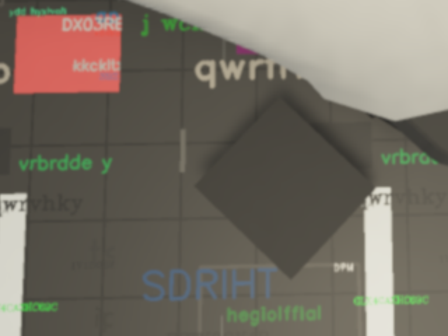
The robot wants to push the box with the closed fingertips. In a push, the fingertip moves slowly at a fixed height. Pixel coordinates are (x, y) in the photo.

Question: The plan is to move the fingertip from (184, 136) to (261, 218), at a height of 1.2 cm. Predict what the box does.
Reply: It slides, and turns counterclockwise by about 30° (seen from above).
